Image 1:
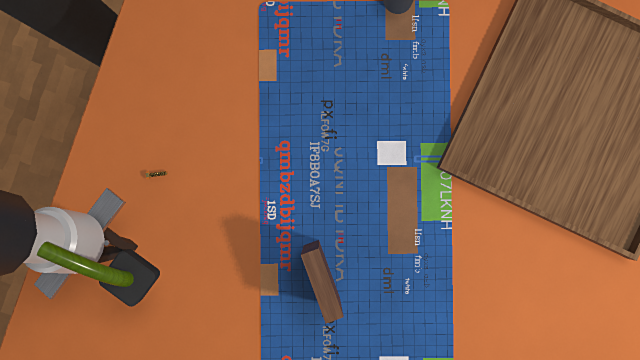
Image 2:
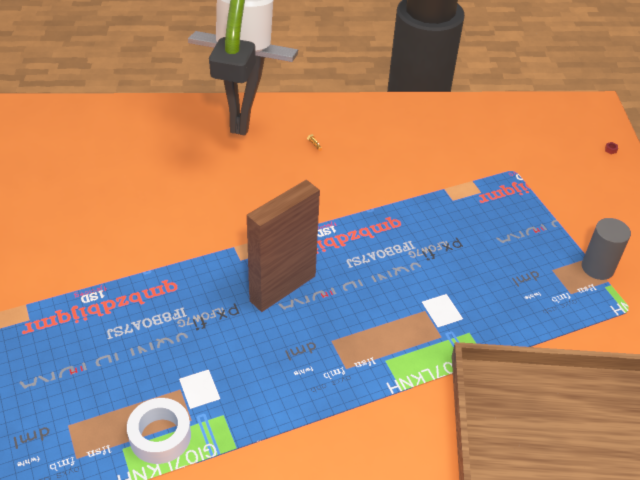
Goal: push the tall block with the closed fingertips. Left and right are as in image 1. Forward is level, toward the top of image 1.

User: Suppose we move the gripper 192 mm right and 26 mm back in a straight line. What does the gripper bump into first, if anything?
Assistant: The tall block
